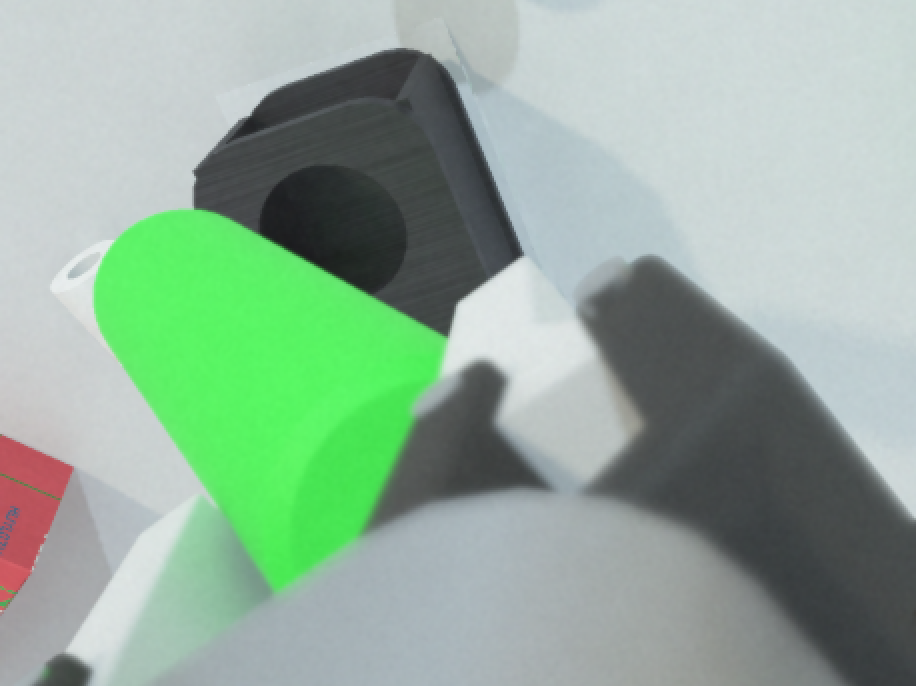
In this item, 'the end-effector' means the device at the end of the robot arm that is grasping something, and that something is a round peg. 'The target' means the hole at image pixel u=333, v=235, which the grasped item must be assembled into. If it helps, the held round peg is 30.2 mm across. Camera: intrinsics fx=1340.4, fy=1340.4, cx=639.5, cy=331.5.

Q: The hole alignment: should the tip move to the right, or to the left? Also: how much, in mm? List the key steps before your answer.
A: Tip at [184, 294], hole at [333, 235]
Gap along the axis ≈ 64.7 mm
Pushed straight in, it lands at [270, 177]
Its miss has a component of 56.7 px to the left
Scale that way ≈ 4.59 px/mm
Offset = 56.7 / 4.59 = 12.4 mm
Final answer: 12.4 mm right
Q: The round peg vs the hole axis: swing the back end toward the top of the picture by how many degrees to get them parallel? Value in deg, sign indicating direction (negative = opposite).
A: -11
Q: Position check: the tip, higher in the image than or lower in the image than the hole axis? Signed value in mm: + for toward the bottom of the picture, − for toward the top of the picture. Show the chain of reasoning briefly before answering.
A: Tip at [184, 294], hole at [333, 235]
Gap along the axis ≈ 64.7 mm
Pushed straight in, it lands at [270, 177]
Its miss has a component of 58.3 px toward the top of the picture
Scale that way ≈ 4.36 px/mm
Offset = 58.3 / 4.36 = 13.4 mm
Final answer: -13.4
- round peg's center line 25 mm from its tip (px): [213, 320]
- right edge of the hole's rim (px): [406, 234]
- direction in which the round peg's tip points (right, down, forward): [-0.47, -0.19, 0.86]
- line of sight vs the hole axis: 23°
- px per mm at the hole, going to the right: 4.5
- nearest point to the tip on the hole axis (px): [265, 363]
